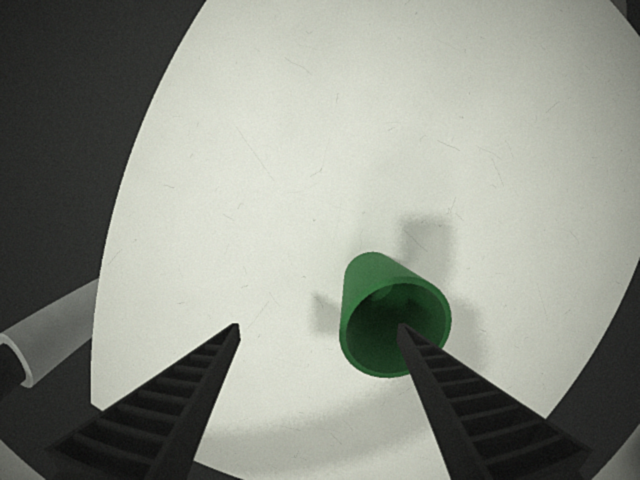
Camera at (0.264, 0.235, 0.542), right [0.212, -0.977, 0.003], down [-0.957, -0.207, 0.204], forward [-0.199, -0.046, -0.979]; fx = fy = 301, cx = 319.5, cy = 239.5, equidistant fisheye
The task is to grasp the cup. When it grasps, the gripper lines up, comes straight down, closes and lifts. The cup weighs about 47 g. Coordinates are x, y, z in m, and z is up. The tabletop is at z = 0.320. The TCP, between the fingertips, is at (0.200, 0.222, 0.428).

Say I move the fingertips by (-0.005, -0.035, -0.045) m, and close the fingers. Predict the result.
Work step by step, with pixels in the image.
Open fingertips: (316, 314) and (429, 311)
Their height above the table: 0.063 m
Way in: a finger hits the cup at (444, 329).
Answer: A finger hits the cup on the way in.
